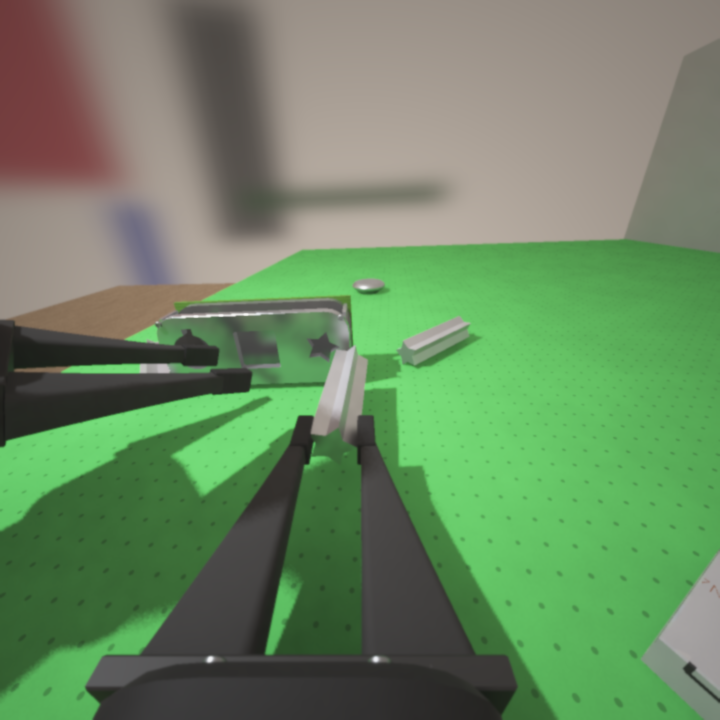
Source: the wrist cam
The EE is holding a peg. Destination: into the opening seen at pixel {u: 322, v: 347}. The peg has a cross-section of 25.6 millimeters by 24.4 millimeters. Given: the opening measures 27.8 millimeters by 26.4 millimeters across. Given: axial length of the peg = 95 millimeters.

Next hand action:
Tilt the peg's rear end 4 deg to the right, pivoting on its tip. Turn it 2 deg anticlockwise, as seen from its rear end. Shift the peg 23.7 mm to the left. Then slide it straight in.
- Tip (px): (350, 359)
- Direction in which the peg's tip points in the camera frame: [0.08, -0.47, 0.88]
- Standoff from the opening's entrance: 12.4 mm
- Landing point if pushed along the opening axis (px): (351, 352)
